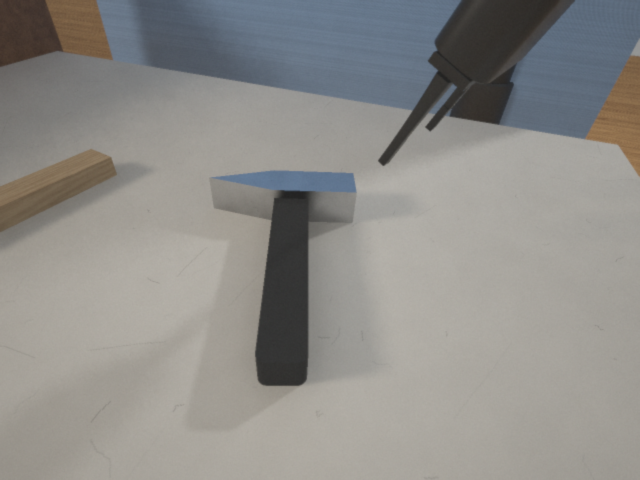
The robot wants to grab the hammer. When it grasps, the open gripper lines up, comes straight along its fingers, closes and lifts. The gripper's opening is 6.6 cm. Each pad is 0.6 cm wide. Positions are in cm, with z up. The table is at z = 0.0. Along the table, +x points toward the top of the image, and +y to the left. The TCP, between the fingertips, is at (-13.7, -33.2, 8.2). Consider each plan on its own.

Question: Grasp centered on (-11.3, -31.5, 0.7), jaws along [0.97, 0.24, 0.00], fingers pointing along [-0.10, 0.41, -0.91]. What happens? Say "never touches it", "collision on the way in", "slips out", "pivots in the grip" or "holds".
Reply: never touches it

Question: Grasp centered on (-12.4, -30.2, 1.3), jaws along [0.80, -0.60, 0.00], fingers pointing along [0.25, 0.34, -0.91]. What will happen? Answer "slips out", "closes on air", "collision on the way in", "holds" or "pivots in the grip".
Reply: slips out

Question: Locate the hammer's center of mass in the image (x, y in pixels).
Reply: (296, 200)
